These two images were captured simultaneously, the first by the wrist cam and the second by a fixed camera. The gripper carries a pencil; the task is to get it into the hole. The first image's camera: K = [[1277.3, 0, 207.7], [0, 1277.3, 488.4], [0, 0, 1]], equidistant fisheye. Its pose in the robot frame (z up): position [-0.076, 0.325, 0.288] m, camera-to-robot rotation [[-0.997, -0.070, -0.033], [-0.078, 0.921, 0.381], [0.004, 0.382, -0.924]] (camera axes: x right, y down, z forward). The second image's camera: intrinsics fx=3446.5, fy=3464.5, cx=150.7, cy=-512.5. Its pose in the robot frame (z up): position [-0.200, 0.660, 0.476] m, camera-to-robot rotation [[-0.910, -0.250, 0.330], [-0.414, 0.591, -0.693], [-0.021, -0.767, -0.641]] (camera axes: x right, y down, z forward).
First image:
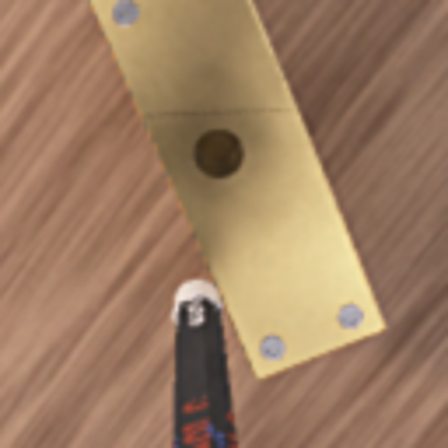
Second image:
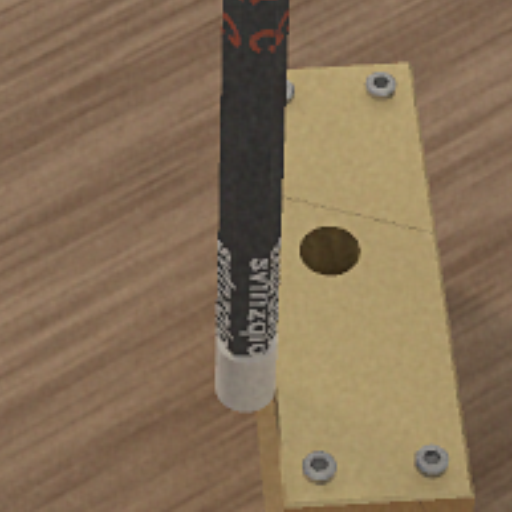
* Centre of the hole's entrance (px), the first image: (219, 154)
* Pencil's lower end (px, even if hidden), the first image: (197, 301)
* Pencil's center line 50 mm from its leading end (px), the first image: (200, 373)
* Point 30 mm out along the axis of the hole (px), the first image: (221, 178)
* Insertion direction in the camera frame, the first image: [0.00, -0.38, 0.92]
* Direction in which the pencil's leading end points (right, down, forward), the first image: [-0.02, -0.36, 0.93]
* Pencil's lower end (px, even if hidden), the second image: (245, 391)
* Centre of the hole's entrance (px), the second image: (329, 250)
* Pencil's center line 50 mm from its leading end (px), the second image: (251, 163)
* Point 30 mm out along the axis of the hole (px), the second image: (332, 121)
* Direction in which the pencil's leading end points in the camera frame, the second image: [0.00, 0.78, 0.62]
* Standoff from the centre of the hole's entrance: 0.3 mm
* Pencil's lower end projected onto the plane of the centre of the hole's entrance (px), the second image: (245, 392)
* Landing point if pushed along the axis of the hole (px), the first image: (197, 301)
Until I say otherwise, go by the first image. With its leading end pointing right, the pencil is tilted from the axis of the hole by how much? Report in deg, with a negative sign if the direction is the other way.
-1
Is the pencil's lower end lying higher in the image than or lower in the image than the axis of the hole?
Lower
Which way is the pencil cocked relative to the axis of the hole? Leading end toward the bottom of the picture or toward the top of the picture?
Down
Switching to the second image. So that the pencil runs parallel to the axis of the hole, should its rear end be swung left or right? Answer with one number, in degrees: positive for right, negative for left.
-1
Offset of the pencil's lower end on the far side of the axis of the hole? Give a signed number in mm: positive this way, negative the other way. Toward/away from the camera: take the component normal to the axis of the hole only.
-25.6
